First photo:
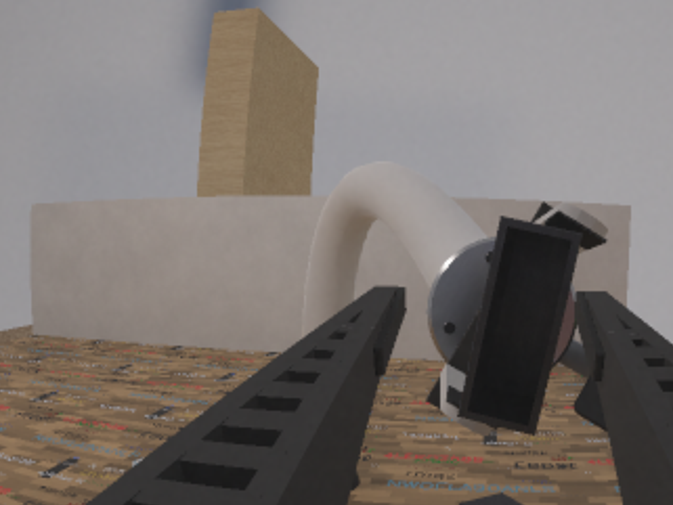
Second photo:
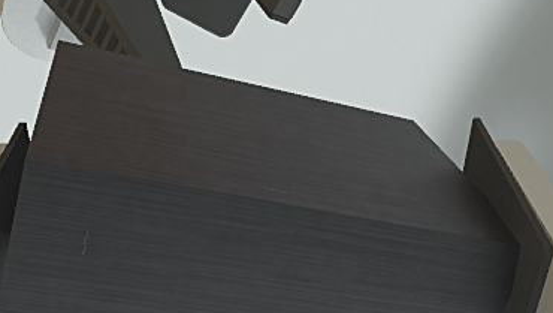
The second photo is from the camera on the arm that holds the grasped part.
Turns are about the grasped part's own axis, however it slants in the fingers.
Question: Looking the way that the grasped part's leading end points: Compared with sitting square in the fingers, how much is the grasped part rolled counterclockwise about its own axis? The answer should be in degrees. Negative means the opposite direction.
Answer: -17
